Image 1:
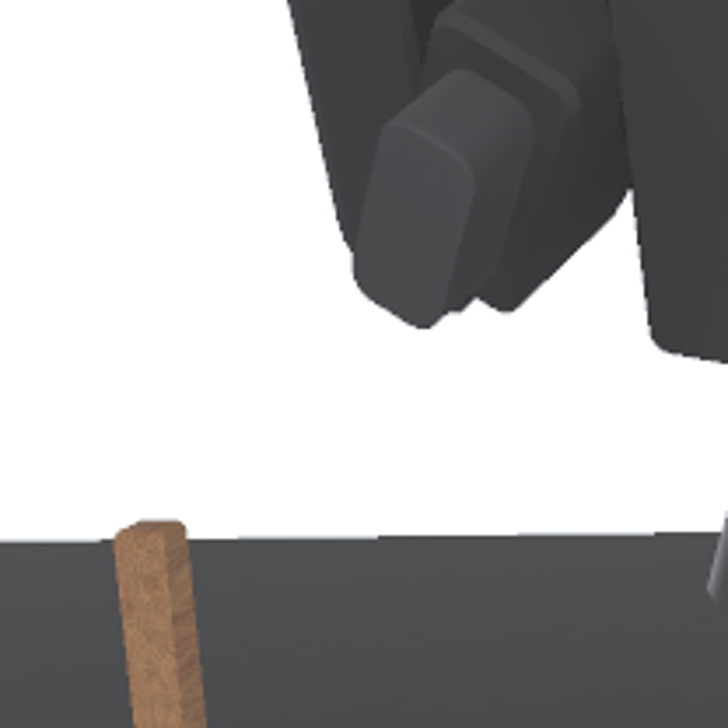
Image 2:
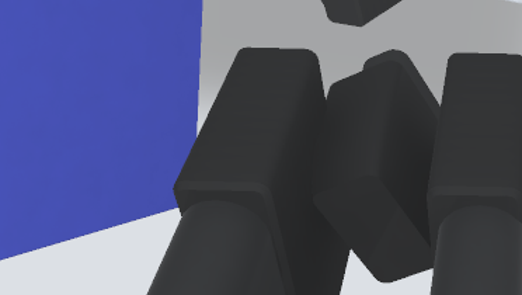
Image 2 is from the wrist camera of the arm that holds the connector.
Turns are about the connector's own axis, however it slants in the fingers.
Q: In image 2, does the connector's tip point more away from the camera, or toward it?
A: away

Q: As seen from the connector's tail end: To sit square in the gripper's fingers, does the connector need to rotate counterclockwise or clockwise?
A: clockwise
